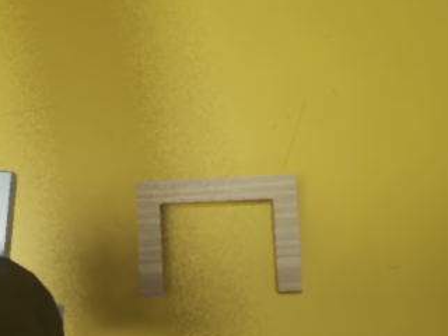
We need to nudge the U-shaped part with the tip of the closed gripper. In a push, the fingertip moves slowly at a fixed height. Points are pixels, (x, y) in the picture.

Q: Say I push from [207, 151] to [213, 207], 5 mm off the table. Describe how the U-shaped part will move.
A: It slides along with almost no turn.

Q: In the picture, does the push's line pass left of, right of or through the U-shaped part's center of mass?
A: Through it

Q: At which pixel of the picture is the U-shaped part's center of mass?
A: [216, 221]

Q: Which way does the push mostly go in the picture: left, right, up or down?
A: down
